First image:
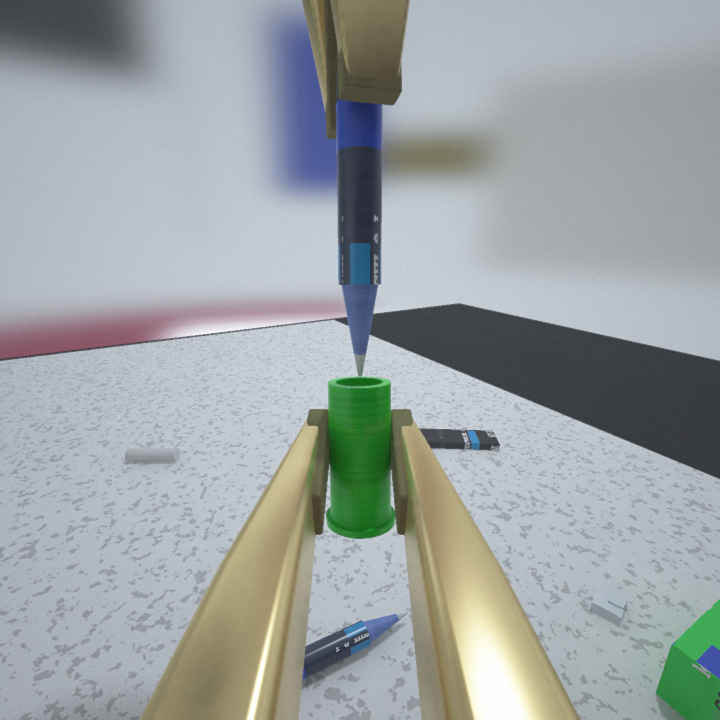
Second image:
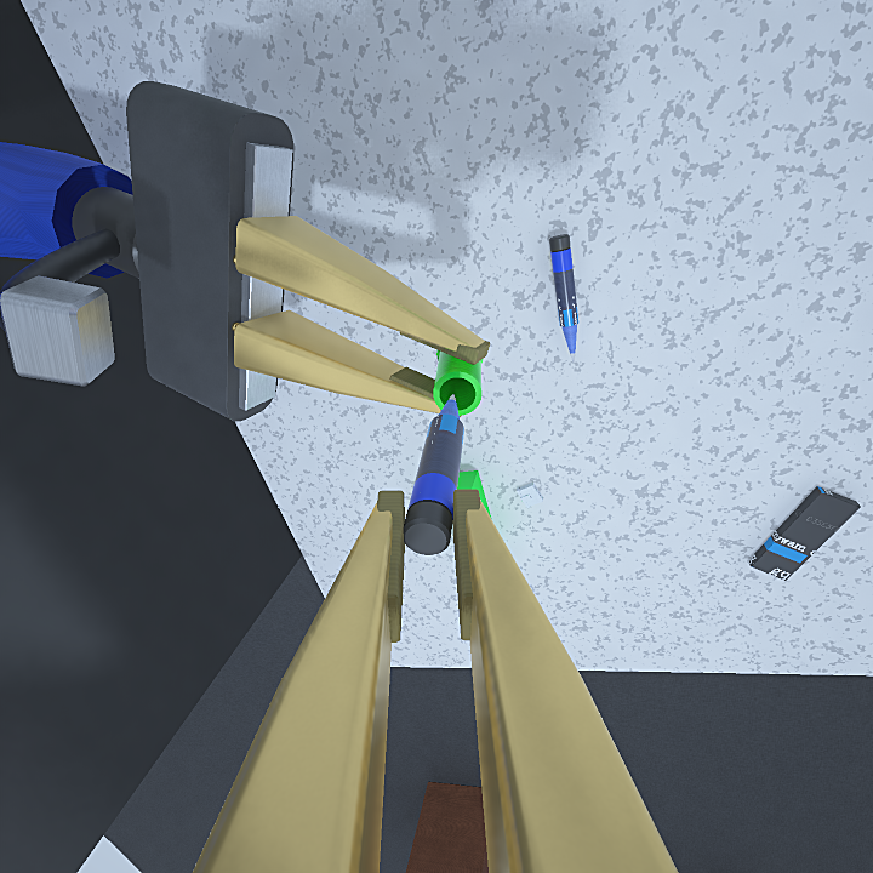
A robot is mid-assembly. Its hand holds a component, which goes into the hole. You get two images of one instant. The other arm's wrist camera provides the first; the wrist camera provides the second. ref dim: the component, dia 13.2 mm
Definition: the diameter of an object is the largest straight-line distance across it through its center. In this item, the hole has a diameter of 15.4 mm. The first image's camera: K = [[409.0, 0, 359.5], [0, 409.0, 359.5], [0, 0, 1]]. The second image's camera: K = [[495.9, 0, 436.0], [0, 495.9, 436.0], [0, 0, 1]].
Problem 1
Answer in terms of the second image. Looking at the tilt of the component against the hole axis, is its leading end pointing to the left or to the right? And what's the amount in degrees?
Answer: Right, 3 degrees
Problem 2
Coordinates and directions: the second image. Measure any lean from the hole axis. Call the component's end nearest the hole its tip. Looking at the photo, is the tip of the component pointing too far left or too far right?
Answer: It's pointing too far right.
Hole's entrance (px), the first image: (359, 381)
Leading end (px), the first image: (360, 375)
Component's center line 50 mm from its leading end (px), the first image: (359, 211)
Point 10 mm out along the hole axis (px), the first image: (358, 351)
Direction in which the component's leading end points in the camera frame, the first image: [0.00, 0.98, 0.18]
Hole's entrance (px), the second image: (457, 394)
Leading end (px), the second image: (453, 396)
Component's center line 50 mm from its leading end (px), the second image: (440, 462)
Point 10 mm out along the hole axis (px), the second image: (456, 405)
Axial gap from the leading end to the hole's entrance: 2.2 mm
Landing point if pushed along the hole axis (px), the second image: (453, 393)
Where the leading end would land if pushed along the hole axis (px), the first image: (360, 382)
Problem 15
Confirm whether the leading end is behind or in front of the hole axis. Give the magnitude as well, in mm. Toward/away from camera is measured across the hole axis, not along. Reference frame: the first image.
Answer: In front, 1.8 mm
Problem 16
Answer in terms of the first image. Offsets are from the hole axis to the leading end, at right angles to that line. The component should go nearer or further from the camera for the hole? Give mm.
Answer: Further, 1.8 mm.
